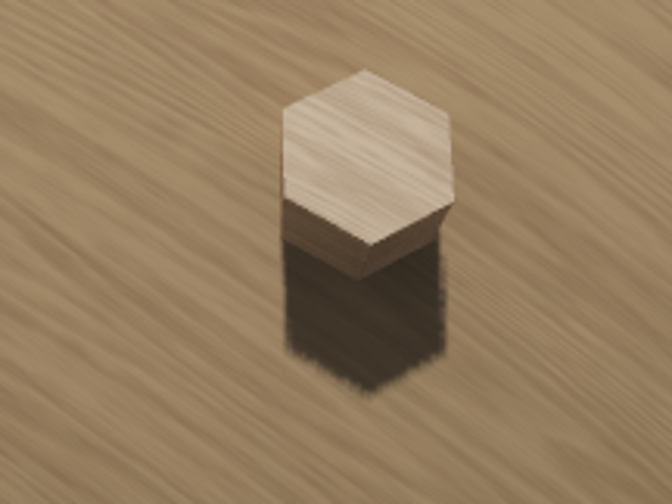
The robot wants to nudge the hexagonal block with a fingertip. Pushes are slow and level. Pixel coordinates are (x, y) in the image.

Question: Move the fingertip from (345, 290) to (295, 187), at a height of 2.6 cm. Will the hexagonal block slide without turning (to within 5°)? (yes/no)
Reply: no
